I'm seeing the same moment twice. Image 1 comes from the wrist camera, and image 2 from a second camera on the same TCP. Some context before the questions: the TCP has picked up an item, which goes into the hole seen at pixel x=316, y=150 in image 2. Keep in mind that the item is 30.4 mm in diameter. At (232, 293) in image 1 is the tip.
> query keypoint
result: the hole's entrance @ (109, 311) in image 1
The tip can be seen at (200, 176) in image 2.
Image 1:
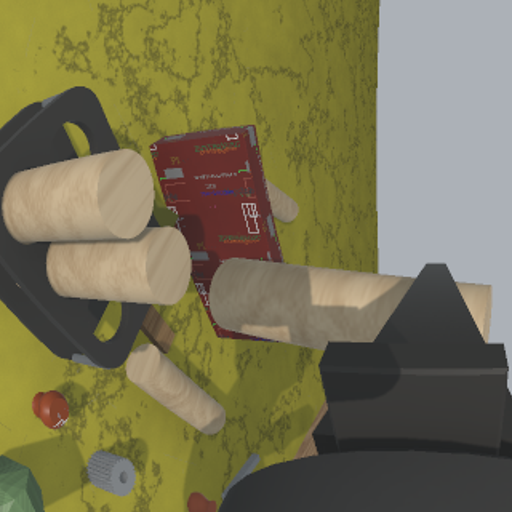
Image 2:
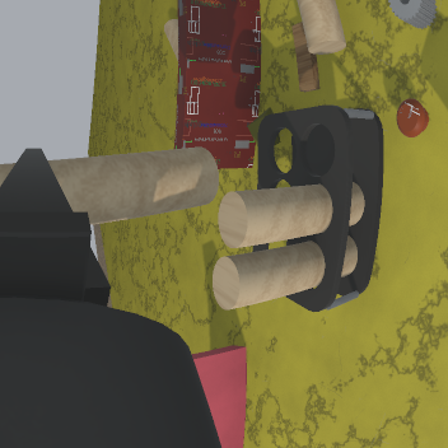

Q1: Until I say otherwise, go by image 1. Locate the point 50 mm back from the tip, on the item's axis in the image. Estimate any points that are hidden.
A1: (337, 310)

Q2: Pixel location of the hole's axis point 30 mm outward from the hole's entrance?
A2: (148, 315)

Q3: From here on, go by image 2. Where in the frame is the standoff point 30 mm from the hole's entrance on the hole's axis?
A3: (283, 150)

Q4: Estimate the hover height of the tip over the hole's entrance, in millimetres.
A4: 84 mm

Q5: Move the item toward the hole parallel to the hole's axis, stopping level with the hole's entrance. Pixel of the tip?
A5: (310, 170)

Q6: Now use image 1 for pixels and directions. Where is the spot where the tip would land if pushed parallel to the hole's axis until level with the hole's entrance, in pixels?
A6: (101, 287)

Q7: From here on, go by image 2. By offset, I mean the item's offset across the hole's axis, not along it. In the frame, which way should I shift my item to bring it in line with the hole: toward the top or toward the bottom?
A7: top

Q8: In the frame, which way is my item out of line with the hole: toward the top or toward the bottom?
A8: bottom

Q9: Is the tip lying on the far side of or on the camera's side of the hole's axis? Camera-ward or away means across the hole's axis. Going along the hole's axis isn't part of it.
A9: Far side

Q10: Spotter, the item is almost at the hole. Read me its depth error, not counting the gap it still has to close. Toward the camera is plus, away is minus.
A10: -6 mm

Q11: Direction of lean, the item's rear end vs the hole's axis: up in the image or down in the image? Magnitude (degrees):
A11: Down, 4.7 deg

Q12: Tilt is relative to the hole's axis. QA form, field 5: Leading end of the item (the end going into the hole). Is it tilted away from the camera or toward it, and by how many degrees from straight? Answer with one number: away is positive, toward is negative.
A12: 10.6°

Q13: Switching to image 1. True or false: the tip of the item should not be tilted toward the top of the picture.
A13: True

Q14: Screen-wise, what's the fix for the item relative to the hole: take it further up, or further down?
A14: Take it further down on the screen.

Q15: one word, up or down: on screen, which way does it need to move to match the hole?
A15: down
